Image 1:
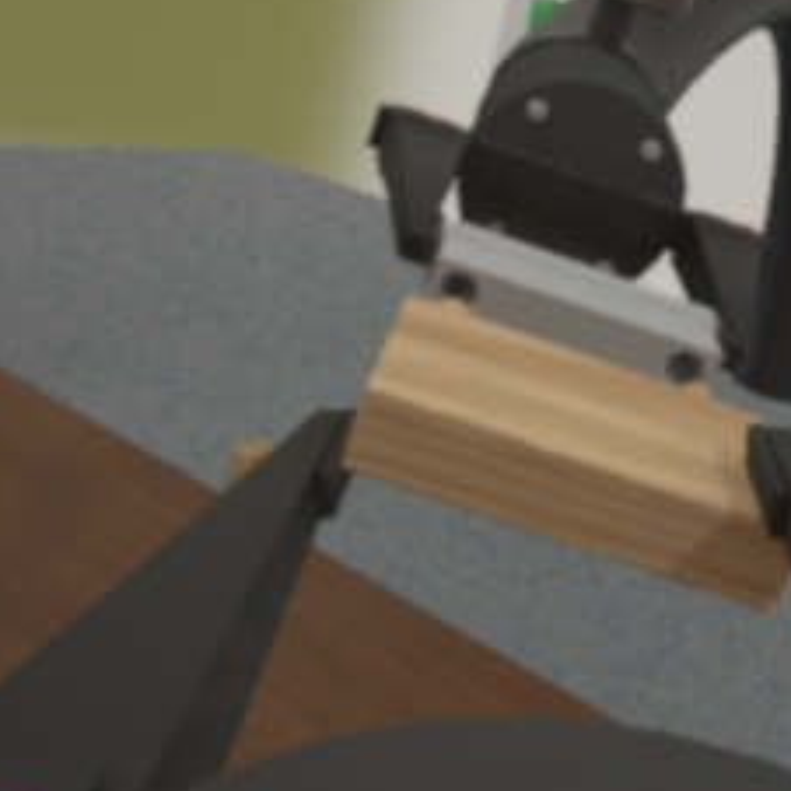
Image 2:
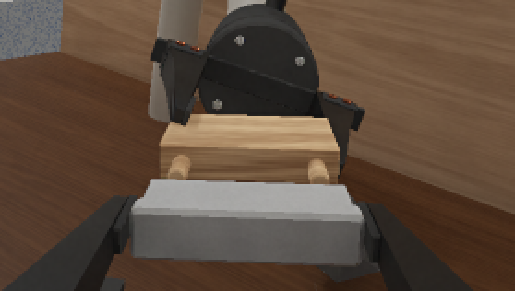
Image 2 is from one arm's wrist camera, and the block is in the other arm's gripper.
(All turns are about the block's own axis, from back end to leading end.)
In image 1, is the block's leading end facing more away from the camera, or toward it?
away

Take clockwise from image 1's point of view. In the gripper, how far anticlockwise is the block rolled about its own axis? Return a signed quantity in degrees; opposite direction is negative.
-18

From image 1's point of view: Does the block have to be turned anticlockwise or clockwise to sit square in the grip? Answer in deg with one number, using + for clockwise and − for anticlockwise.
-18

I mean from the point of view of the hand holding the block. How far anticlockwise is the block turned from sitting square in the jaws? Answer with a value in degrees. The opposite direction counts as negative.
-18
